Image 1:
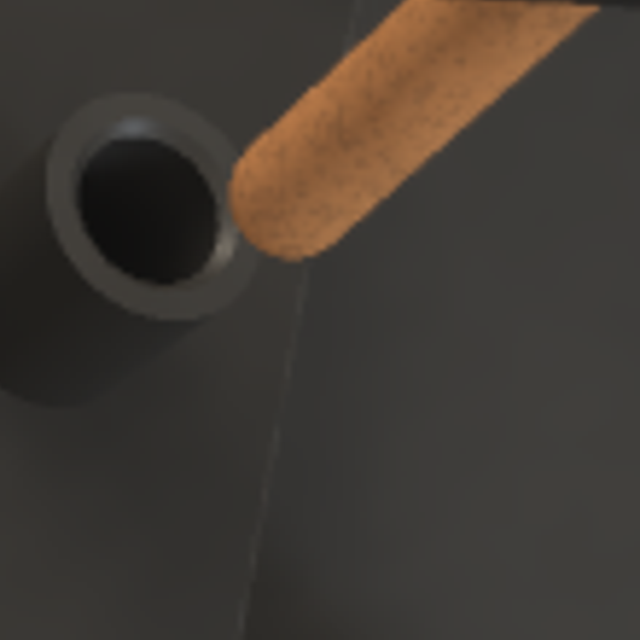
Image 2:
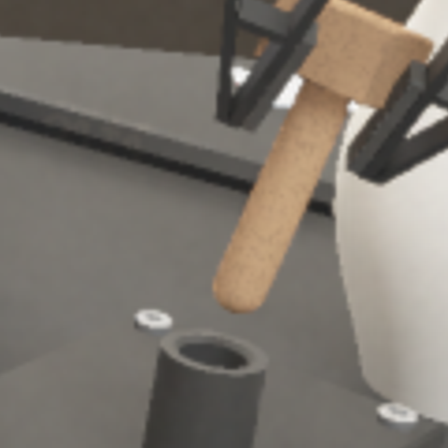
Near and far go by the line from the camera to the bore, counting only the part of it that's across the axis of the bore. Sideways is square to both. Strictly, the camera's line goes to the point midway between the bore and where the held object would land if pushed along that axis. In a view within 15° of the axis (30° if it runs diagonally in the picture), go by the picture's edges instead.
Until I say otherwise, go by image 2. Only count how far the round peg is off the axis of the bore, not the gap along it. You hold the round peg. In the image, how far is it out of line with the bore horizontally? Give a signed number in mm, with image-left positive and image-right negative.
-1.1 mm

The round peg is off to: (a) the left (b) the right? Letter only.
b

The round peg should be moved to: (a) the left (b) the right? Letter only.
a

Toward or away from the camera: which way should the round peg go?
Away from the camera

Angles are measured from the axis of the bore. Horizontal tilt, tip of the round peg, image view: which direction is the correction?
Right

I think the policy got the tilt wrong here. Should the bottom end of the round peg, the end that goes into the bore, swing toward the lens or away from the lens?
away

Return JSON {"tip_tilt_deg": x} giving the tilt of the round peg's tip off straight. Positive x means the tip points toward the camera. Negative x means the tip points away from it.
{"tip_tilt_deg": 12}

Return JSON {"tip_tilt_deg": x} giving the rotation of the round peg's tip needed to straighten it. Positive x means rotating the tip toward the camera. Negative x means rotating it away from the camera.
{"tip_tilt_deg": -12}
